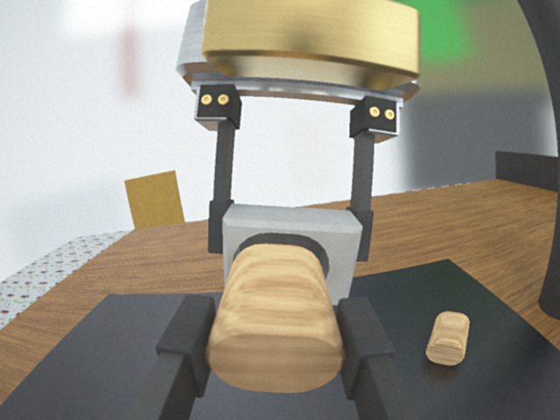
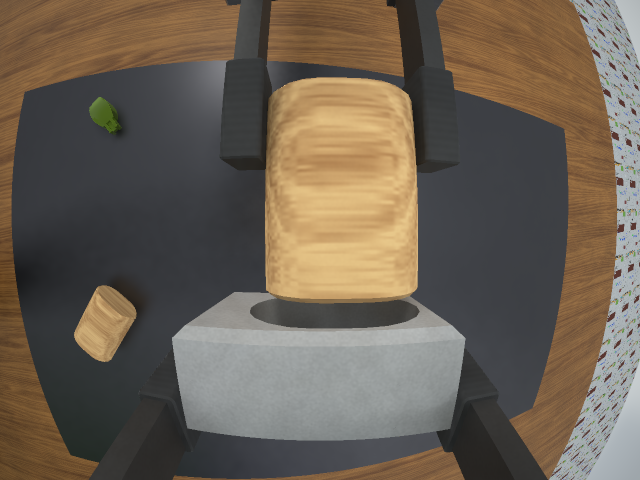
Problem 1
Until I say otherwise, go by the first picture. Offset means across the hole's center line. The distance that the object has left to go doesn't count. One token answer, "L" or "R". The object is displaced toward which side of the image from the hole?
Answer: L
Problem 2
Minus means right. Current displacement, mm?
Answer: 2 mm
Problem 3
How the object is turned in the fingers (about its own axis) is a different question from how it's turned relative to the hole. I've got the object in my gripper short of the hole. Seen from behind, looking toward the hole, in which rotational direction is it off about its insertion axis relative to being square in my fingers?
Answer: Clockwise
